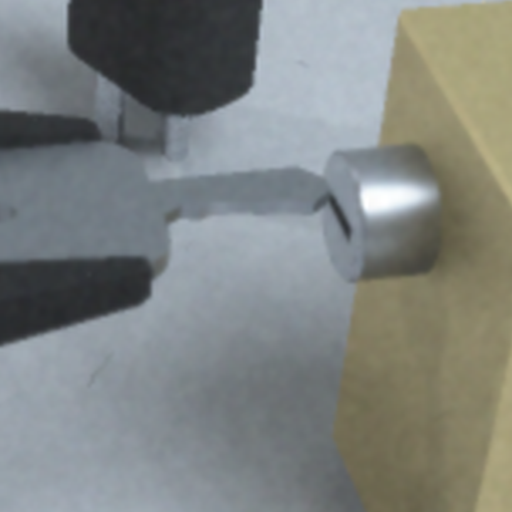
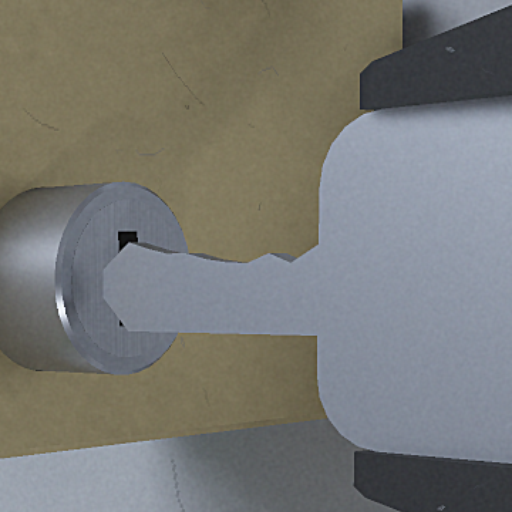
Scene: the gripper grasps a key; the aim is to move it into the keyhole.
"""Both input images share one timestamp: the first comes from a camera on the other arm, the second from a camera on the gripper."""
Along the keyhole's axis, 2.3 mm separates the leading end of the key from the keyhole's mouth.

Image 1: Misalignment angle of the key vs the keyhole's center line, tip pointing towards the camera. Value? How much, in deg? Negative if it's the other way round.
0.0
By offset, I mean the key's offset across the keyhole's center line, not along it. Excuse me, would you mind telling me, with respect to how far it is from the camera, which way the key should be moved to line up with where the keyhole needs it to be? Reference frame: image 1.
Farther from the camera
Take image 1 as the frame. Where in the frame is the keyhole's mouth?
(340, 216)
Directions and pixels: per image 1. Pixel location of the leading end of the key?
(327, 190)
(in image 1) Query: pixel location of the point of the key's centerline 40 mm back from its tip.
(25, 220)
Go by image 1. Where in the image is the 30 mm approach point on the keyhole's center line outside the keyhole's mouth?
(119, 239)
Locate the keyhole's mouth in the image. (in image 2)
(128, 278)
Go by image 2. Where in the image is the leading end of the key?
(112, 283)
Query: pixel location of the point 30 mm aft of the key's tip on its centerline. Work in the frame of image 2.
(408, 281)
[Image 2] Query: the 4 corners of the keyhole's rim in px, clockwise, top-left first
(117, 231), (137, 231), (138, 325), (119, 326)
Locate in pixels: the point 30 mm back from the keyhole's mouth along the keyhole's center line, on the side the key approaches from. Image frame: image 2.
(417, 275)
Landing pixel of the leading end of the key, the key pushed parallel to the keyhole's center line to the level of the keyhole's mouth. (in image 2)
(93, 283)
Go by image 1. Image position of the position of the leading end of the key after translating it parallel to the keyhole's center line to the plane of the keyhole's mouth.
(344, 188)
